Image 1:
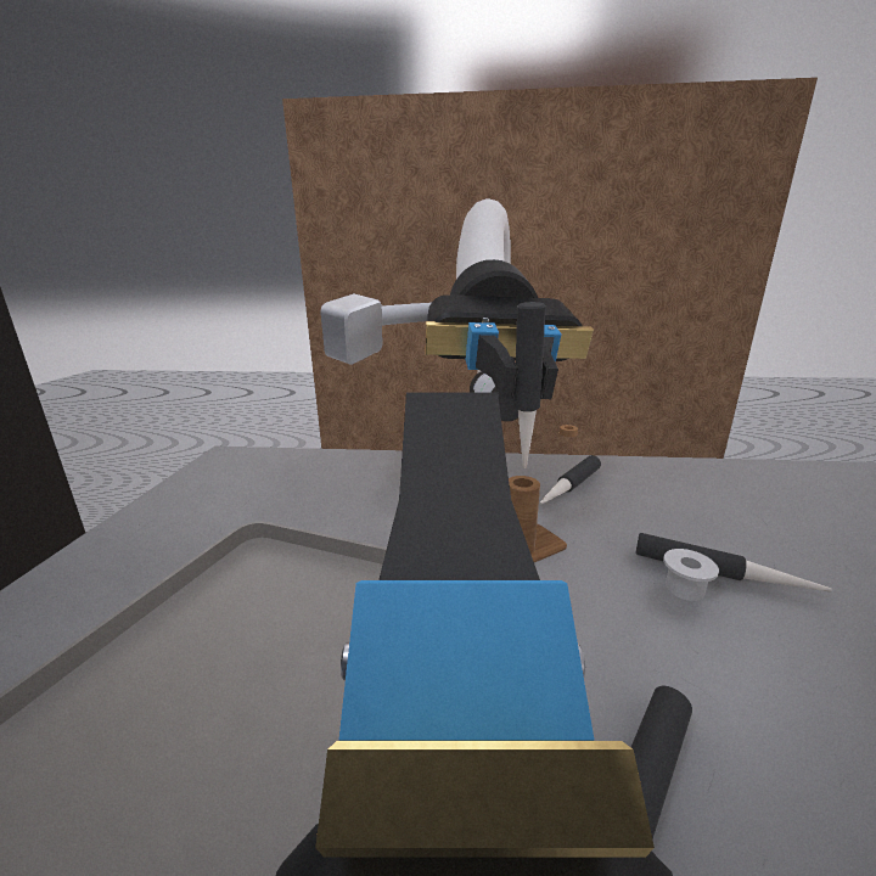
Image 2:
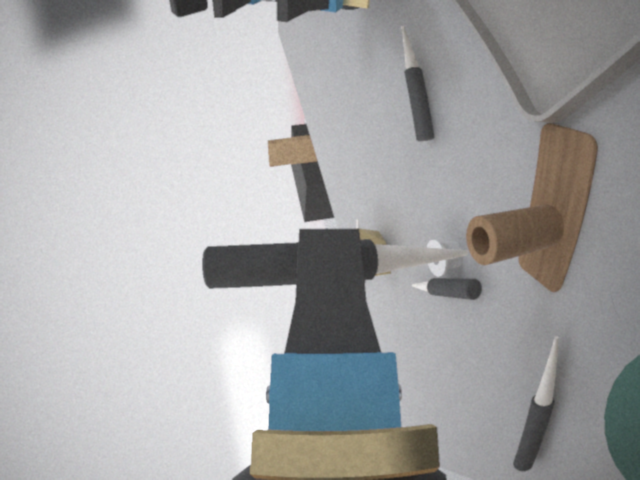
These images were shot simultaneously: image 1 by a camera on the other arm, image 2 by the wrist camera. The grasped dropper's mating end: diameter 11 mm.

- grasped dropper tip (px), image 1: (524,467)
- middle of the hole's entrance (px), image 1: (523,482)
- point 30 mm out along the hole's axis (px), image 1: (526,438)
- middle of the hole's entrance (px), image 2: (480,240)
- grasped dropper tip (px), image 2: (466,252)
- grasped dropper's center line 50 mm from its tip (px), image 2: (348,260)
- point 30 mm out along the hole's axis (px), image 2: (420,253)
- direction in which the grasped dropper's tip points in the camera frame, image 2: [0.99, -0.04, 0.15]
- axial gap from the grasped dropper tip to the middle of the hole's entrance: 8.8 mm
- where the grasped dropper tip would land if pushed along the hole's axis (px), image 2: (482,248)
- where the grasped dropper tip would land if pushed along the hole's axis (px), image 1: (523,480)

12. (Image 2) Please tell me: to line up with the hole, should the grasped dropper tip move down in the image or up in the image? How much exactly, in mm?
up, 3.5 mm

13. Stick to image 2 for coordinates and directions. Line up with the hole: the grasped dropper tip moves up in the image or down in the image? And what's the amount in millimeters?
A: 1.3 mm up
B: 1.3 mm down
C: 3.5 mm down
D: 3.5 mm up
D

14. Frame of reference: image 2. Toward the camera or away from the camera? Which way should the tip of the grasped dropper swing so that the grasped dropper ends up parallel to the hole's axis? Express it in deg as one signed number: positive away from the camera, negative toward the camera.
0

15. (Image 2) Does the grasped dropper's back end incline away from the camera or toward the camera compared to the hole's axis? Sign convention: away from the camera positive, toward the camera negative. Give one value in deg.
0

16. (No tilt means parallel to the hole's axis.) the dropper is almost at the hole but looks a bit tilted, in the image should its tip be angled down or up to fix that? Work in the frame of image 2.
its tip should be angled up.

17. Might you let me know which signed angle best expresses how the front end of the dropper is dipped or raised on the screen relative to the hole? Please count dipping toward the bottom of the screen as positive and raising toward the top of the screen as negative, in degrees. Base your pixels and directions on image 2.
+7°
